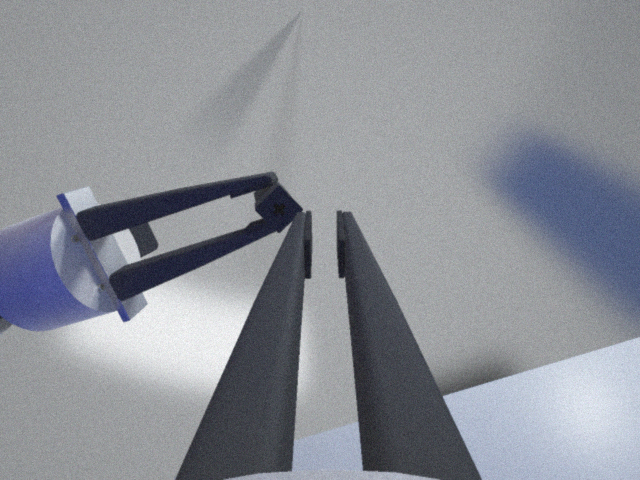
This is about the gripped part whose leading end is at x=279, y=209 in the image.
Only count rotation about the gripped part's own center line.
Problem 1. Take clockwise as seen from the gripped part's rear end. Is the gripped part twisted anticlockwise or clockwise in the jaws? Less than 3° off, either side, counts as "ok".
clockwise
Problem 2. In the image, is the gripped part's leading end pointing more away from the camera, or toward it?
toward
